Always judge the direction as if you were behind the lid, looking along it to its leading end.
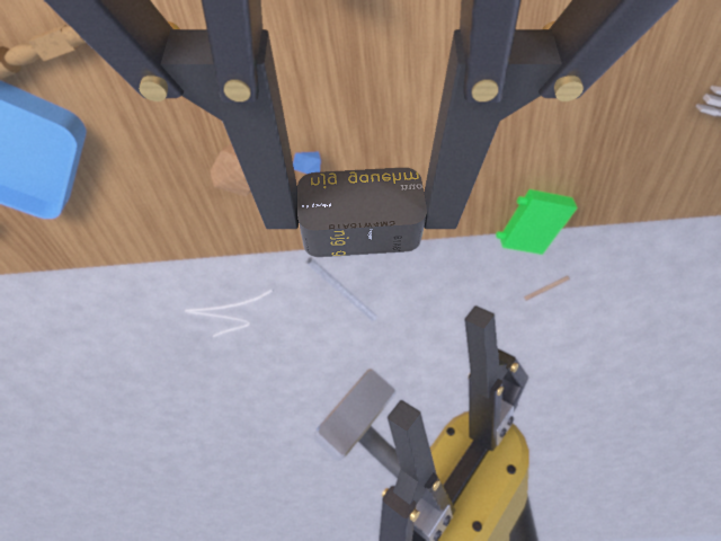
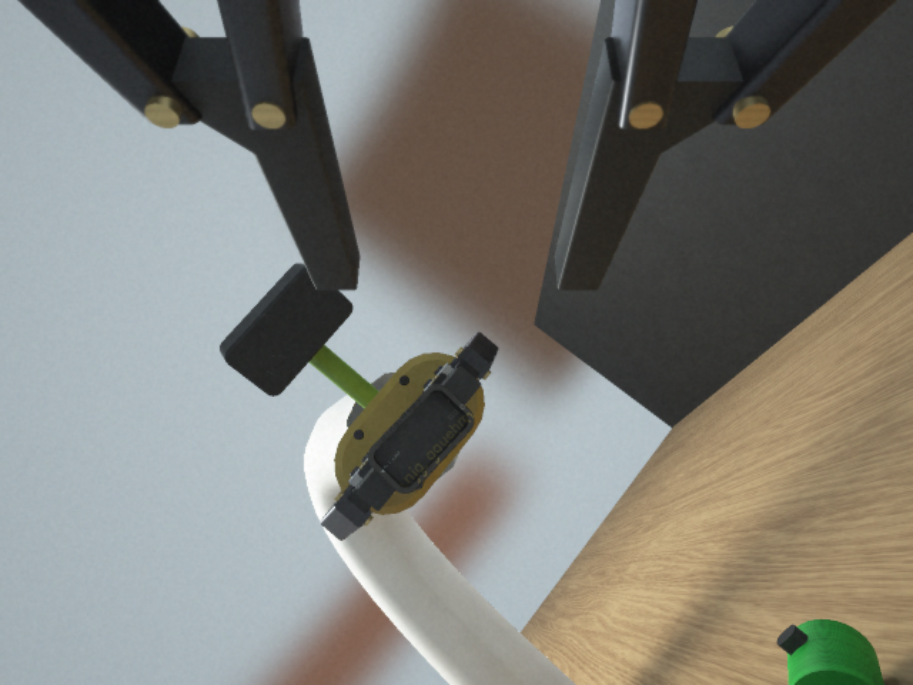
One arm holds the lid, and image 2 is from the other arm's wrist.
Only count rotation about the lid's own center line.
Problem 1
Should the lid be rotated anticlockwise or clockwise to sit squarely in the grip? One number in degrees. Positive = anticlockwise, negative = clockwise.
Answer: -4
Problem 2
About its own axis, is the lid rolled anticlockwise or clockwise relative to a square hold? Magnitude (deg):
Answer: anticlockwise, 4°
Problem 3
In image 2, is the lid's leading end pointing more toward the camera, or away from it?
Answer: toward
